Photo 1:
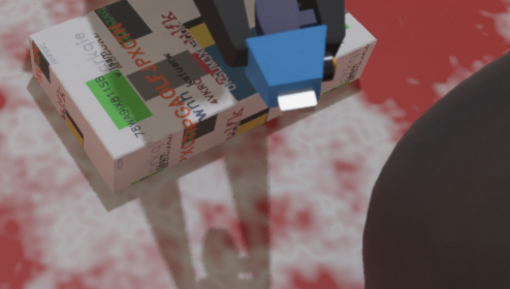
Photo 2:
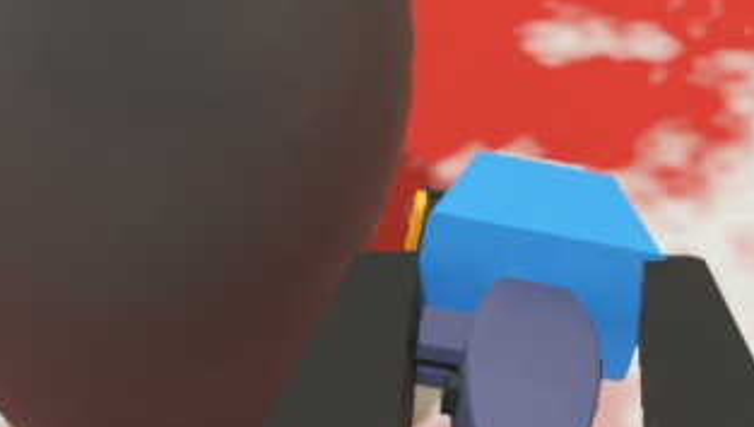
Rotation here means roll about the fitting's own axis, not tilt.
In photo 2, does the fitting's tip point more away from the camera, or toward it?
away
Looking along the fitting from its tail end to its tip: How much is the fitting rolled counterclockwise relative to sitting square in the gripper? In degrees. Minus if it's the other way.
-11.4
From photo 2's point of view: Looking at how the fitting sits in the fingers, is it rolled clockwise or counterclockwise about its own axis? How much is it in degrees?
11.4 degrees clockwise
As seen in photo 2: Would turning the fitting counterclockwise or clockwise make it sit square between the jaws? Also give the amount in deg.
11.4 degrees counterclockwise
